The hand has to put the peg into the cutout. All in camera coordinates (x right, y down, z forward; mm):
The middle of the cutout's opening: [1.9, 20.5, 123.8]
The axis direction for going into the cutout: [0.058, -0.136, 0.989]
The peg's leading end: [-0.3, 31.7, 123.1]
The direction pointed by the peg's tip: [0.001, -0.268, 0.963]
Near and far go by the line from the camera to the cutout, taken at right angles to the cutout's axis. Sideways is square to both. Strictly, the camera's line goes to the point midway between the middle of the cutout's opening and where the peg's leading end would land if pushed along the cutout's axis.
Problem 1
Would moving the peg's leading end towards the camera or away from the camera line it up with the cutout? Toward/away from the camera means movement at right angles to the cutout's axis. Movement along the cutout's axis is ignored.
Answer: Towards
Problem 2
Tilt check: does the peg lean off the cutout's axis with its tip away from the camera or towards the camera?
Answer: Towards
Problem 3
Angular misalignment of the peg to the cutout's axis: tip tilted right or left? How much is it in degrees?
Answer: Left, 4°
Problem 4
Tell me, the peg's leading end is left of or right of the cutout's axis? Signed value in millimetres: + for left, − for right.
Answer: 1
